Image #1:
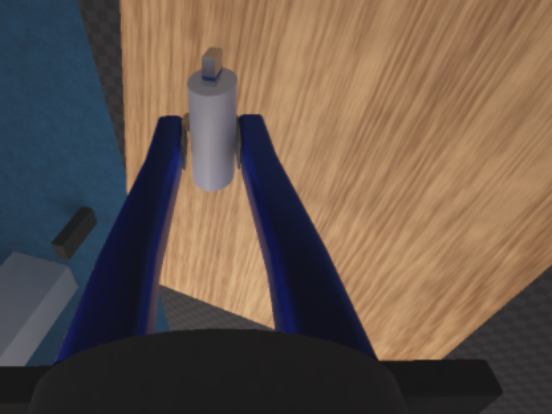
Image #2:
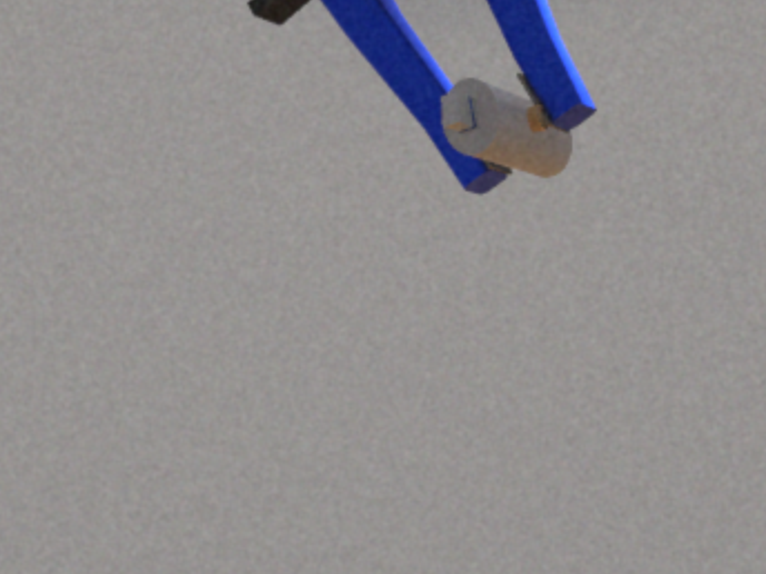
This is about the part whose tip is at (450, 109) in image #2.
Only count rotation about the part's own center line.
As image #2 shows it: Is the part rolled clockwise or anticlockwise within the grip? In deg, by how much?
19.3° clockwise
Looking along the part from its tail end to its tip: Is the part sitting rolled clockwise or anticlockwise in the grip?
anticlockwise
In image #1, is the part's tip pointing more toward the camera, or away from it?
toward
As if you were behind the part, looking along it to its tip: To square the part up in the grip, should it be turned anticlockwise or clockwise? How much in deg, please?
19.3° clockwise
